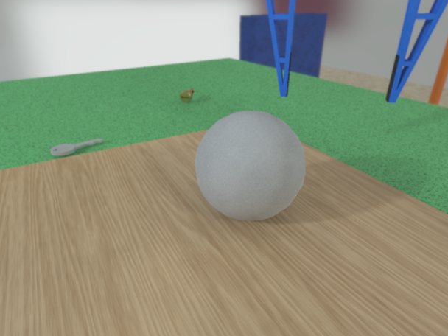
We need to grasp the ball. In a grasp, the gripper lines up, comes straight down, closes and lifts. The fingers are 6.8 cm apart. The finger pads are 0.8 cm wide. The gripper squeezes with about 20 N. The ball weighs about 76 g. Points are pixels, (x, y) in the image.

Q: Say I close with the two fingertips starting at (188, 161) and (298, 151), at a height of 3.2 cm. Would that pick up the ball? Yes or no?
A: Yes
